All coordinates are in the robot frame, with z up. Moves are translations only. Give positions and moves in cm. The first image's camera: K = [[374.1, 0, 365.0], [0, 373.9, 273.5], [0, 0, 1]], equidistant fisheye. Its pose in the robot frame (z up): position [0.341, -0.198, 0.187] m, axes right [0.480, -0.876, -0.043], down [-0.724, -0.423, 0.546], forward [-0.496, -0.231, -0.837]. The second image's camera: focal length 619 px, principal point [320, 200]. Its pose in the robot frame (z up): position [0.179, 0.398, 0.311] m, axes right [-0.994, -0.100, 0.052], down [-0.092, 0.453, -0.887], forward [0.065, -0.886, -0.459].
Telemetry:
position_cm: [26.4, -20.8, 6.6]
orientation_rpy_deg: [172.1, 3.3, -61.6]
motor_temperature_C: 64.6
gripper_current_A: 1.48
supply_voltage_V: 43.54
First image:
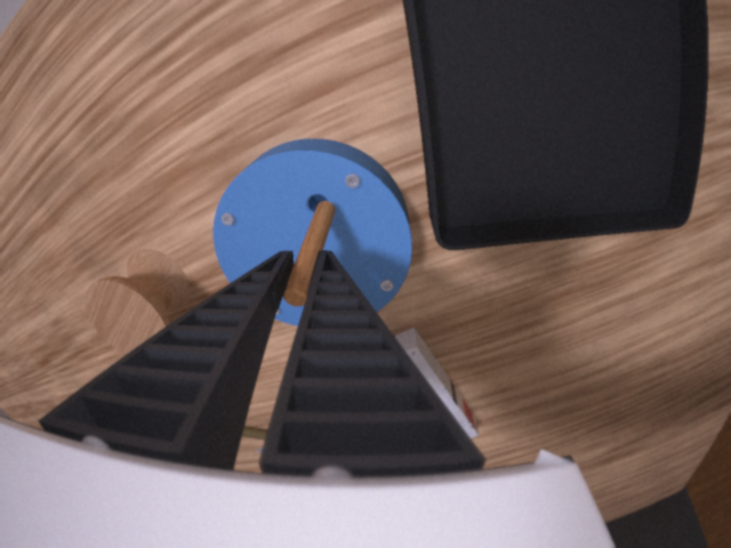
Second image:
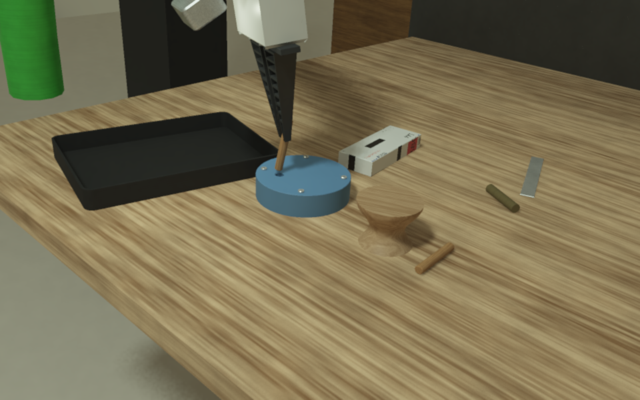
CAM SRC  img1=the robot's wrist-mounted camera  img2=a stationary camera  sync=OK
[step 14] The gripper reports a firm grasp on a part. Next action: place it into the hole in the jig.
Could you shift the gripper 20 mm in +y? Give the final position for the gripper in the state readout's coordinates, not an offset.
[26.4, -18.8, 6.6]
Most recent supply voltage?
43.54 V
